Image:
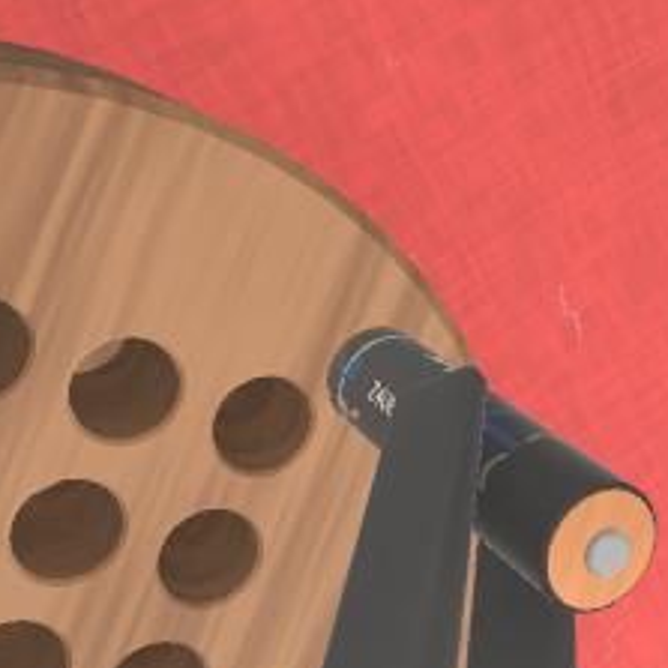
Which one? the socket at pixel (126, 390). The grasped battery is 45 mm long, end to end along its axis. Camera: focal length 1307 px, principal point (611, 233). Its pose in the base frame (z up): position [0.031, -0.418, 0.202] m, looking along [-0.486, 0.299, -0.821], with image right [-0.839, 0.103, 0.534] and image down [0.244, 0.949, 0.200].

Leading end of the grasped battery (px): (374, 375)
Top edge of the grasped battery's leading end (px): (372, 328)
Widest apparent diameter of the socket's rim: 114 px
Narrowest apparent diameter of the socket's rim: 99 px
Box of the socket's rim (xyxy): [69, 339, 180, 440]
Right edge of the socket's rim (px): (180, 380)
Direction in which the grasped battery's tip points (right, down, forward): [-0.54, -0.21, 0.82]
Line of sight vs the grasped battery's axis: 29°
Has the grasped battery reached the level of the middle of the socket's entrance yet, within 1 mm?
No
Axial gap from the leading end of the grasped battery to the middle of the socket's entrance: 36 mm
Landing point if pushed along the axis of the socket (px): (264, 292)
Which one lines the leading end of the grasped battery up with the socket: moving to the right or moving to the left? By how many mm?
Left, 17 mm
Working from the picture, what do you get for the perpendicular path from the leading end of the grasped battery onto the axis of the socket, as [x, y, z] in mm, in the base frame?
[18.4, 7.3, 0.0]
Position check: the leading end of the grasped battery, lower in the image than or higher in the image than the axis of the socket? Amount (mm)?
Higher, 9 mm
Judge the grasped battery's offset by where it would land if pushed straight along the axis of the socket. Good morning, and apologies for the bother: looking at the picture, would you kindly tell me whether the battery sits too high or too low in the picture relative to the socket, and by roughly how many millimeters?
Too high, by 9 mm
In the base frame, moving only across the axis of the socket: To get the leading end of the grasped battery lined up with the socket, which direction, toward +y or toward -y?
+y
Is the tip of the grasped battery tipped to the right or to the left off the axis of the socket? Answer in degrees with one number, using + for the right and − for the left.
0
